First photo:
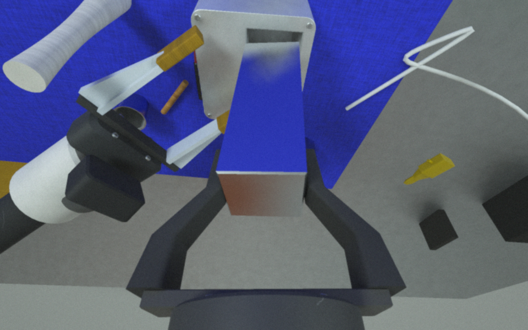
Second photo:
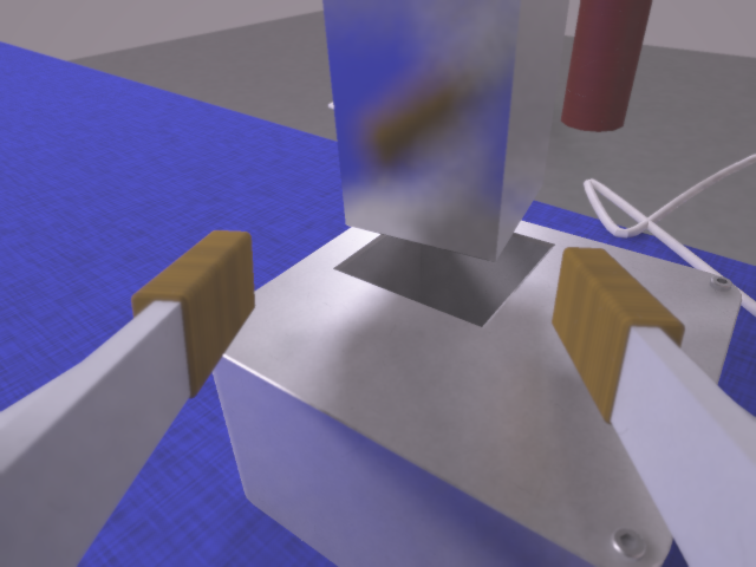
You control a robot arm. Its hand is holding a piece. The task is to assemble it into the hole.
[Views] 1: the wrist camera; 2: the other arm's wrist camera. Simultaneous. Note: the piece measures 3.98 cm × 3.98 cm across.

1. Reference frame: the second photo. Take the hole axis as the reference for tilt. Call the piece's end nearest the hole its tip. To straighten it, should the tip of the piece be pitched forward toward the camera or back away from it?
The tip should be pitched forward toward the camera.

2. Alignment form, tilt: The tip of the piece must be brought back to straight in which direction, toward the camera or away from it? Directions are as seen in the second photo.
The tip must be brought back 3° toward the camera.

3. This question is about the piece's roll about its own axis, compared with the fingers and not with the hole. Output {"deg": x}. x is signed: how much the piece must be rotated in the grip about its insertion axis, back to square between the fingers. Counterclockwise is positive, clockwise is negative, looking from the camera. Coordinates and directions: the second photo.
{"deg": -3}

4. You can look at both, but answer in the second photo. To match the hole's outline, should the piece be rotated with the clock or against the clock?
with
